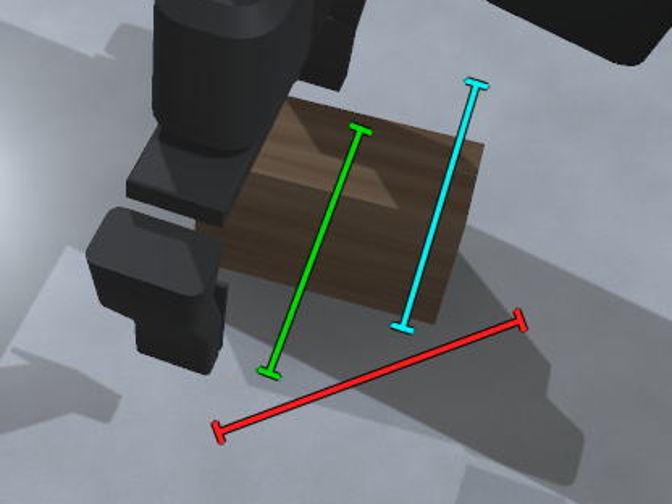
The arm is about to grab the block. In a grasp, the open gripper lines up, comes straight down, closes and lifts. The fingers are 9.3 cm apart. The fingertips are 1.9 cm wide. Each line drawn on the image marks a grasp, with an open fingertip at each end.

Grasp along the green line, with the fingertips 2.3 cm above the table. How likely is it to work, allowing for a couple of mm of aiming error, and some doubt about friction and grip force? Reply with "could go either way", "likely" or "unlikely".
likely
